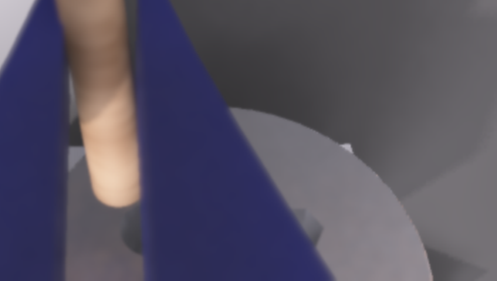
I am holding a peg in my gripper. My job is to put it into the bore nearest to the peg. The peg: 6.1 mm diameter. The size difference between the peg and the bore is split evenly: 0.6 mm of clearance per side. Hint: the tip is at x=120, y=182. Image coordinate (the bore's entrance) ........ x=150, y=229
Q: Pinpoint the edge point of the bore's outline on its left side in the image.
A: x=119, y=228
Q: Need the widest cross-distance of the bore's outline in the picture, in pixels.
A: 62 px
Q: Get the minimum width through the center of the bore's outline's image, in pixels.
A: 53 px
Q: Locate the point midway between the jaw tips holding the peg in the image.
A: x=101, y=40
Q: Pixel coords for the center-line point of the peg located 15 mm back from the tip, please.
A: x=104, y=88
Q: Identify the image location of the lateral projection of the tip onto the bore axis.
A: x=152, y=181
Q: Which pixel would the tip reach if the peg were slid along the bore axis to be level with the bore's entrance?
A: x=119, y=231
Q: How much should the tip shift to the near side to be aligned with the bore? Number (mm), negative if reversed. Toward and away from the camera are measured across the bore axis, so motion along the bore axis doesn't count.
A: -0.4
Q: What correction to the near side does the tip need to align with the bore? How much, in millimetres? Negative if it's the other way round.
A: -0.4
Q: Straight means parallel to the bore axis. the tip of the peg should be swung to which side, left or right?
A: left
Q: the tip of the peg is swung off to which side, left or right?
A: right
